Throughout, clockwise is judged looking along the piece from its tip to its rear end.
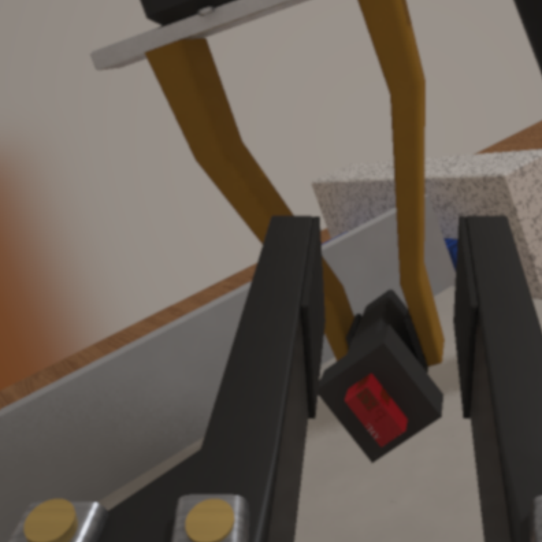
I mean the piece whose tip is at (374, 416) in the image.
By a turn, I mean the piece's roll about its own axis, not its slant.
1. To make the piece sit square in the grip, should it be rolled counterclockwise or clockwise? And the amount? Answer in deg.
clockwise, 19°
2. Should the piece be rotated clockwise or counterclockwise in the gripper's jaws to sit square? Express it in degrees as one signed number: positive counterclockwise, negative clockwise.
-19
